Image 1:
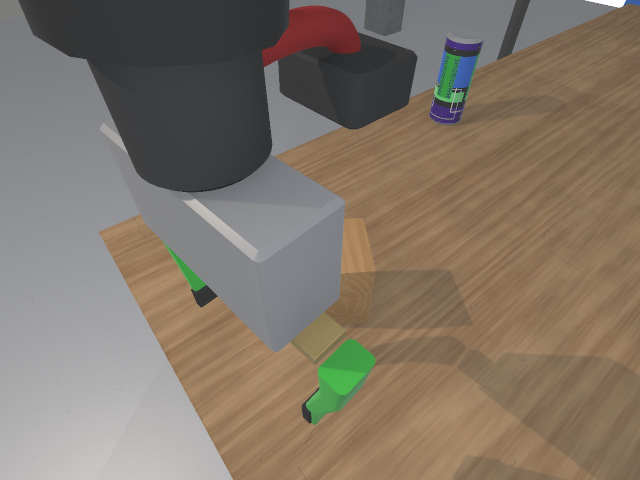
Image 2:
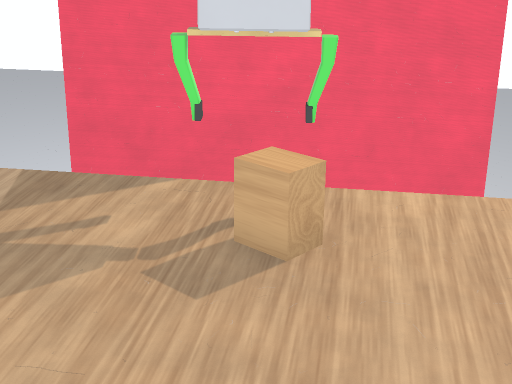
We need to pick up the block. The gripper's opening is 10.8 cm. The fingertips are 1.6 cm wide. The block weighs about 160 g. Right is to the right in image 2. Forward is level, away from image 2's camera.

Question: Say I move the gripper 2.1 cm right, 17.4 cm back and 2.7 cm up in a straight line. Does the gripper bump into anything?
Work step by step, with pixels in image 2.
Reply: Path of the gripper's tip: [253, 119] to [279, 140]
Height above the table: 8.8 cm to 11.5 cm
Nothing is in the way.
Answer: No.
